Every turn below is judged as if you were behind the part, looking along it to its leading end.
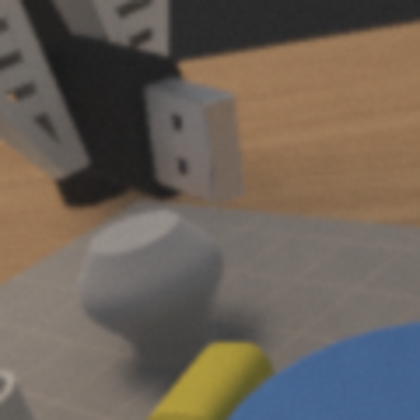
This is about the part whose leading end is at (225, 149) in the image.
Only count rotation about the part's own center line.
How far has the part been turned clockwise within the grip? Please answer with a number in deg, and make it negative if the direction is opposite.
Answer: -10

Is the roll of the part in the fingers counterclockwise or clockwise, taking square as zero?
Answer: Counterclockwise
